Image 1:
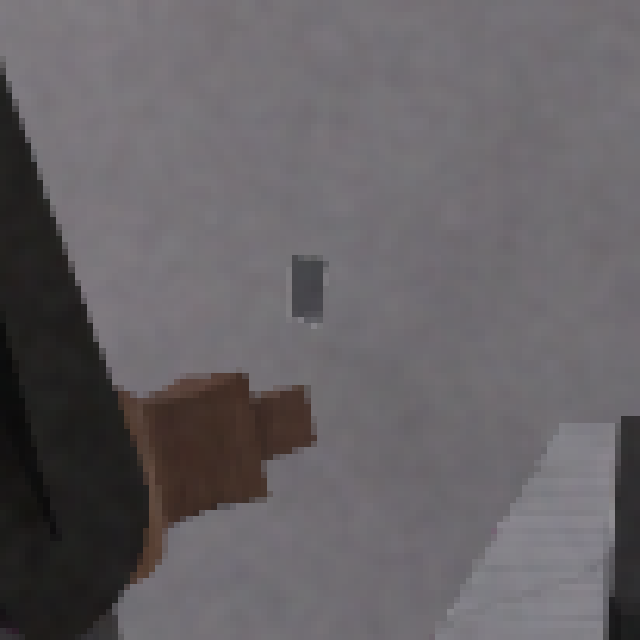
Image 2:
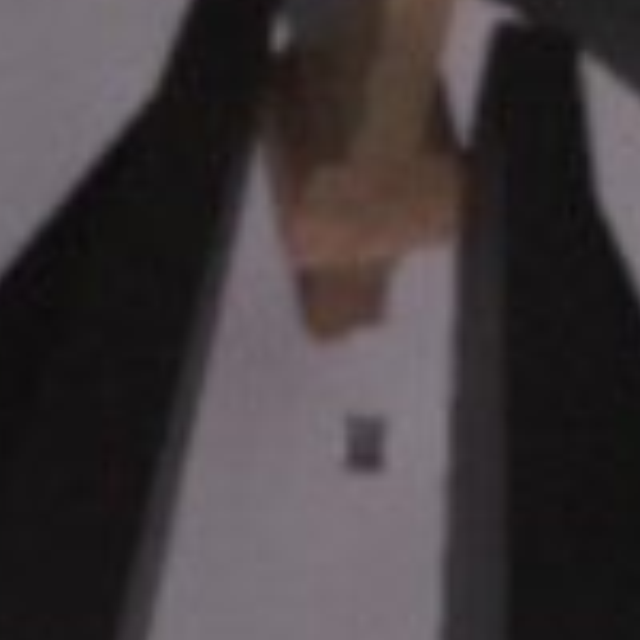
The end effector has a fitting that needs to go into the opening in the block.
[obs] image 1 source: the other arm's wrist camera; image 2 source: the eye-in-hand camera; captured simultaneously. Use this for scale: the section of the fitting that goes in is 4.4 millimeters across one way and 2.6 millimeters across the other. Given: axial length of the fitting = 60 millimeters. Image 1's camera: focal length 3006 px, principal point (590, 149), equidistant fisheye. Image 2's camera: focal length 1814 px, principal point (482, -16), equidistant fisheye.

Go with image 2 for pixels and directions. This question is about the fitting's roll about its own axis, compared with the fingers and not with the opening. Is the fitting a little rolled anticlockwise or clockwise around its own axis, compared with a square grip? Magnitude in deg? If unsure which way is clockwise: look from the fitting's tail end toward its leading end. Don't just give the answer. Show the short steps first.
Across its leading end, its midline runs from (308, 321) to (341, 317)
Square in the fingers, that would run from (308, 316) to (341, 322)
So it's rolled about 19° anticlockwise
Final answer: Anticlockwise, 19 degrees

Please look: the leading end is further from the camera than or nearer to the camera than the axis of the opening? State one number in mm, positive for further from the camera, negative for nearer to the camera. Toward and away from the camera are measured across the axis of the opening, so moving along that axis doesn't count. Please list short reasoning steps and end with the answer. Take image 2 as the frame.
Image 2: leading end at (325, 319), opening at (364, 442)
Image 1: leading end at (298, 415), opening at (307, 290)
Let g be the gap along the axis, d the offset away from image 2's camera, and s the offset to the right in image 2
s ≈ -5.4 mm
In image 2 it looks 8.3 mm out along the axis: 0.36 g + 0.93 d + 0.05 s = 8.3
In image 1 it looks 2.9 mm out along the axis: 0.65 g + 0.38 d + 0.66 s = 2.9
Solving: g = 5.9 mm, d = 6.9 mm
Final answer: 6.9

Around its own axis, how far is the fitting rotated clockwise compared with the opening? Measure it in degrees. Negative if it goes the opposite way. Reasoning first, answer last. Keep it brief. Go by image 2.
Across its leading end, its midline runs from (308, 321) to (341, 317)
Matched to the opening, that would run from (308, 317) to (341, 320)
So it's rolled about 14° anticlockwise
Final answer: -14
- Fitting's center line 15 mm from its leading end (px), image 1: (163, 457)
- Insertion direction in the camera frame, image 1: [0.55, -0.12, 0.82]
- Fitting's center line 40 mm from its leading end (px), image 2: (383, 46)
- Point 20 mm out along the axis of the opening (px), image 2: (394, 345)
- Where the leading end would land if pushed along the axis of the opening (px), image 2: (318, 348)
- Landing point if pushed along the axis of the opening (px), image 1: (349, 400)

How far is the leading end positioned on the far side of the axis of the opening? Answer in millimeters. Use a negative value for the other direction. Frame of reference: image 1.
-1.0

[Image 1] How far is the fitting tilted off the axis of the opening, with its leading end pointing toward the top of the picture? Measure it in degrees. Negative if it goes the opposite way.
0
